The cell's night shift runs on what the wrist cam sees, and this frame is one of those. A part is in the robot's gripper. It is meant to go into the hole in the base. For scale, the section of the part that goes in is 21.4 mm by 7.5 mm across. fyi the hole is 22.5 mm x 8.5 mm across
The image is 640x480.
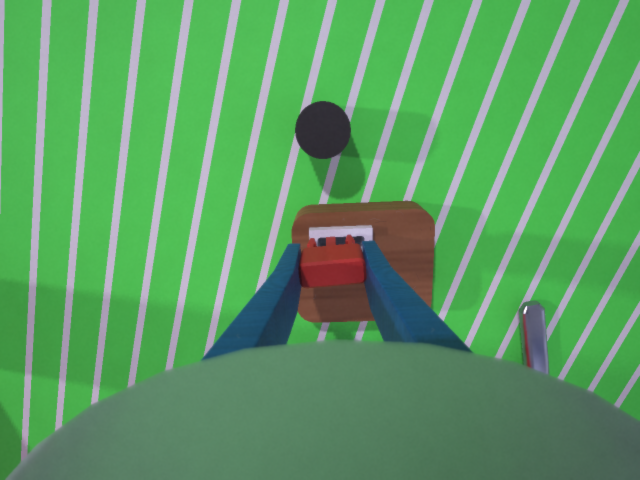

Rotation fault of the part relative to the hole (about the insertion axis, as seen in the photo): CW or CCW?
CCW

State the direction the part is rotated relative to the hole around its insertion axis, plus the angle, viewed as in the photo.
counterclockwise, 3°

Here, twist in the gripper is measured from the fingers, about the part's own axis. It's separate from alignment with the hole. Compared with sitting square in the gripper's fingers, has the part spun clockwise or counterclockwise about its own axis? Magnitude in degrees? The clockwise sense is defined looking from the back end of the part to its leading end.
counterclockwise, 3°

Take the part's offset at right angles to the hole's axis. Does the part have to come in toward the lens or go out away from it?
out

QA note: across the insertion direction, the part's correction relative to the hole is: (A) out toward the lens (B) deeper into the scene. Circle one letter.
B
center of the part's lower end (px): (331, 243)
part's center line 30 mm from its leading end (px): (332, 267)
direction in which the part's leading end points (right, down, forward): [0.02, -0.30, 0.95]
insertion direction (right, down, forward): [0.02, -0.30, 0.95]
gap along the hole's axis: 2.7 mm
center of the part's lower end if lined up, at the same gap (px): (341, 247)
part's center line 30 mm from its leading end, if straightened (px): (332, 267)
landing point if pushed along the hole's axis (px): (331, 242)
